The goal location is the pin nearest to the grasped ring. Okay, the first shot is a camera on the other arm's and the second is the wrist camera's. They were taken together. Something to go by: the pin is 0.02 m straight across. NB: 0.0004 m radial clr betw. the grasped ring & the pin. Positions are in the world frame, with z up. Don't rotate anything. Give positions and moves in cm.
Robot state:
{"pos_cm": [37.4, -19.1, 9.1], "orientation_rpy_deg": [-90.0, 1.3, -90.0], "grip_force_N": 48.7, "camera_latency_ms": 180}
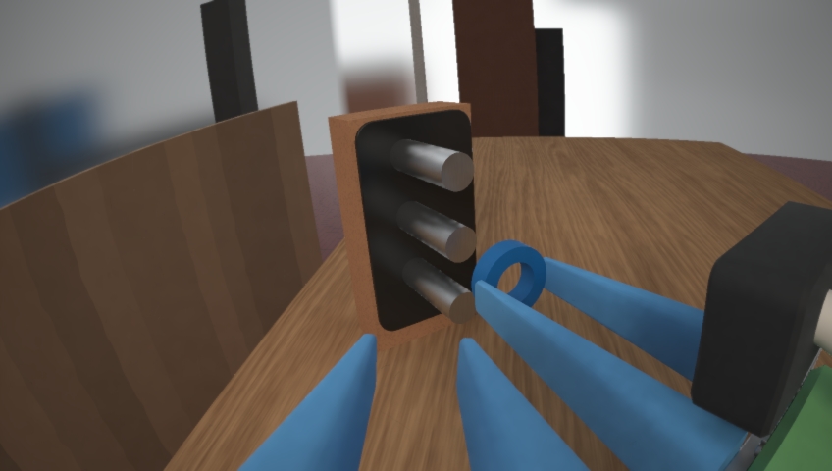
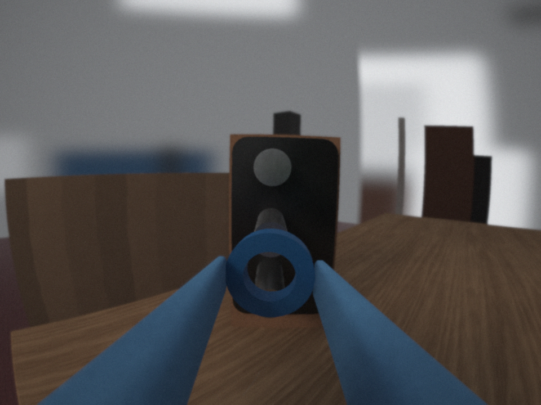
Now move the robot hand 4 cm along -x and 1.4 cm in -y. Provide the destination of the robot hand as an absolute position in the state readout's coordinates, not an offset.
[33.4, -20.5, 9.1]
